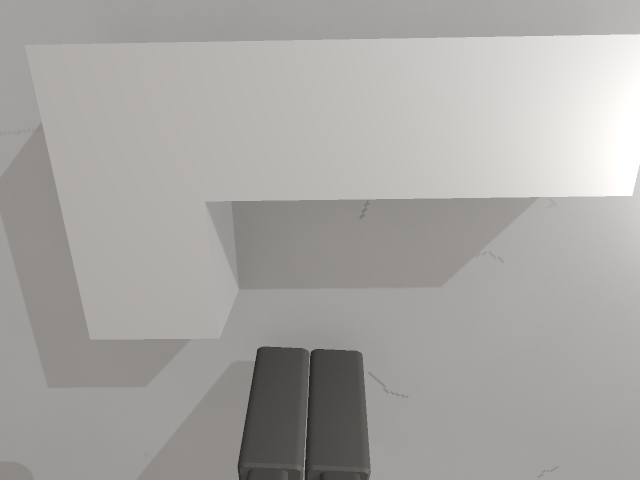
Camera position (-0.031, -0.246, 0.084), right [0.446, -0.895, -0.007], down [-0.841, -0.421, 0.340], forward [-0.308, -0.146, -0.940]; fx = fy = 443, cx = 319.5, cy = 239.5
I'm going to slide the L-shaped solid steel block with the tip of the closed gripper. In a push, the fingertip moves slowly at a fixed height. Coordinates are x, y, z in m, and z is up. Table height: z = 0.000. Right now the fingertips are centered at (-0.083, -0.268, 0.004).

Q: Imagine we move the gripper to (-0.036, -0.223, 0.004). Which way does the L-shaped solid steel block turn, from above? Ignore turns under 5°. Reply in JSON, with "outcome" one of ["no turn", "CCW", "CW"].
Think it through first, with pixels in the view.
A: The push goes from (309, 362) to (186, 41).
In the view, it goes mostly up.
The center of mass is at (299, 150). Projected to the push's height, it's at (300, 146).
The push's line passes left of the center of mass.
Pushing up, left of the center of mass, turns it clockwise.
Answer: {"outcome": "CW"}

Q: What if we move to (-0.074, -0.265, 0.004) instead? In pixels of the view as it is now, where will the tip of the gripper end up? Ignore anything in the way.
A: (313, 324)
